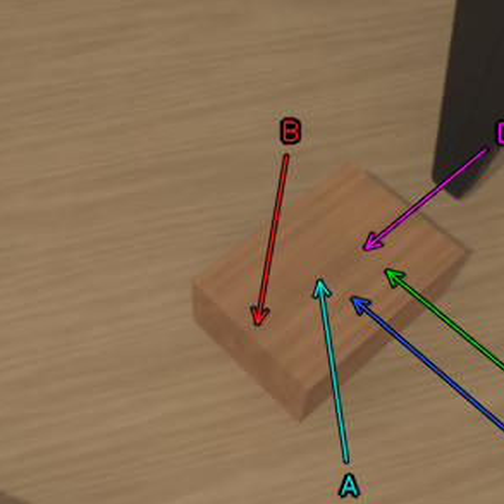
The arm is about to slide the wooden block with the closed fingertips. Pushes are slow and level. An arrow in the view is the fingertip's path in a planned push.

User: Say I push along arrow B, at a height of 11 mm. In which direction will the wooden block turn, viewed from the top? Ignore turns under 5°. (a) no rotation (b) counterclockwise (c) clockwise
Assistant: b
